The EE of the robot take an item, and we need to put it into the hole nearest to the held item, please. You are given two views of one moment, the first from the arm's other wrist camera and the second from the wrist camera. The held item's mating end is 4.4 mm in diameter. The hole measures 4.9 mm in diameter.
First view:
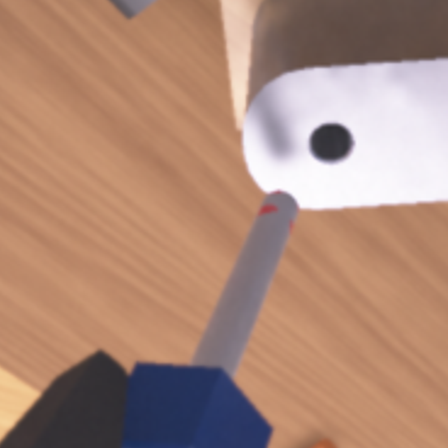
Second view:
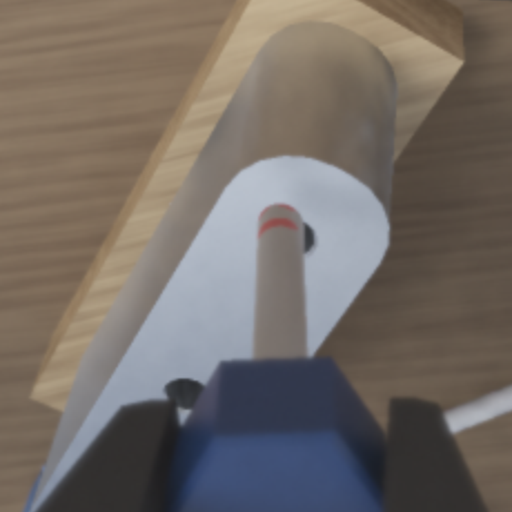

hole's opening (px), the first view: (331, 144)
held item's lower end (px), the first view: (280, 206)
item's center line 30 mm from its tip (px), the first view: (211, 372)
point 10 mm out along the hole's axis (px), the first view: (333, 186)
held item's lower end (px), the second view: (280, 224)
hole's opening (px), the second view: (290, 239)
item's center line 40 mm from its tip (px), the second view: (279, 463)
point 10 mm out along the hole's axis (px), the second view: (281, 298)
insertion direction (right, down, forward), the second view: [-0.01, -0.65, 0.76]
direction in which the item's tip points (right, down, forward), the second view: [-0.13, -0.50, 0.86]
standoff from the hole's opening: 8 mm
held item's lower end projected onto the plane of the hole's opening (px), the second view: (287, 182)
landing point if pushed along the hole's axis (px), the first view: (281, 174)
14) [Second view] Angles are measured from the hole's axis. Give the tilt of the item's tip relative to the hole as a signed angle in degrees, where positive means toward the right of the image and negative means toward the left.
-4°
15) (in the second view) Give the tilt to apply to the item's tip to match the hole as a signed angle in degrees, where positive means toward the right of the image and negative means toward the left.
+4°
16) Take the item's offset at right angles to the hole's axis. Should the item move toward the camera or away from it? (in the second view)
away
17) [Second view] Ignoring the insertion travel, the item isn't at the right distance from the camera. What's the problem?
It's too close to the camera.
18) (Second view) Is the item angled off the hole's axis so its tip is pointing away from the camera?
yes
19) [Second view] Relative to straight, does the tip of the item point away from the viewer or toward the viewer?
away
